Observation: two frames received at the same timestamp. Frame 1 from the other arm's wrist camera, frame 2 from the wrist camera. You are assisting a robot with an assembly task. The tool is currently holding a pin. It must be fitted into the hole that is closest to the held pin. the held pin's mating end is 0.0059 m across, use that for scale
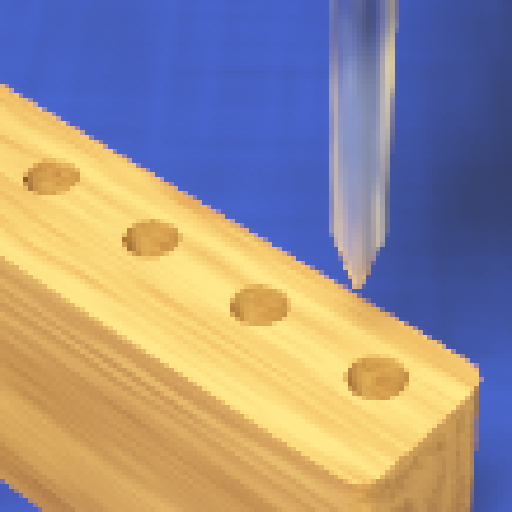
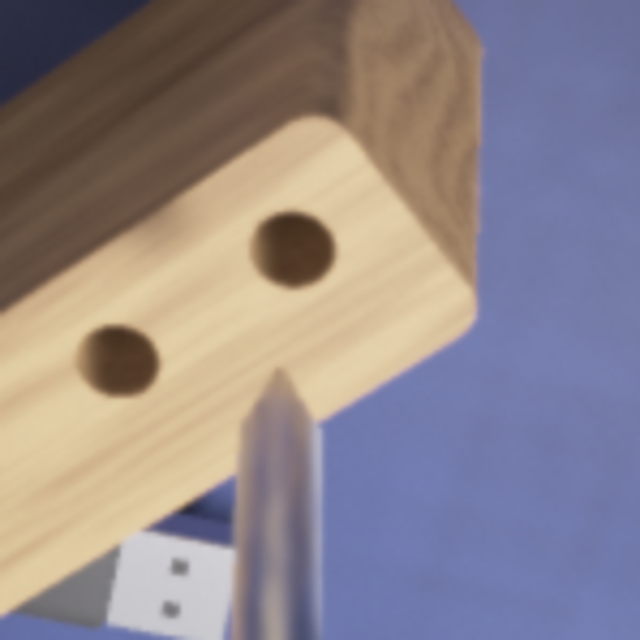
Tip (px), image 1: [358, 286]
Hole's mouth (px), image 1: [376, 377]
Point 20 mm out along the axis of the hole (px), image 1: [379, 243]
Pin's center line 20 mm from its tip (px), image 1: [361, 146]
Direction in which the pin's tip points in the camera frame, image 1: [-0.01, 0.76, 0.65]
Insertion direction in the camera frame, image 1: [0.00, 0.79, 0.61]
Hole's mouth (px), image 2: [292, 250]
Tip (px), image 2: [280, 372]
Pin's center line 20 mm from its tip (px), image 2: [277, 527]
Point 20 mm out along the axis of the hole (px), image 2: [275, 387]
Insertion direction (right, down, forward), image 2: [0.05, -0.61, 0.79]
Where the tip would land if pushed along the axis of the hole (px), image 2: [292, 275]
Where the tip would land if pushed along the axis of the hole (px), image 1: [357, 380]

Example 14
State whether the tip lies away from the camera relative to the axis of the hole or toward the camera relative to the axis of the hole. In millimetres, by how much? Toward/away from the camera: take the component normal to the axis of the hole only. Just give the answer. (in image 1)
0.5 mm toward

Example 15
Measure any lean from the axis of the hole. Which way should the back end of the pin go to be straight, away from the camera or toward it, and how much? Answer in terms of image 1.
Away from the camera, 3 degrees.

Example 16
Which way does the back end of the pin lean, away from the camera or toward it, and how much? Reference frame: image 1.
Toward the camera, 3 degrees.
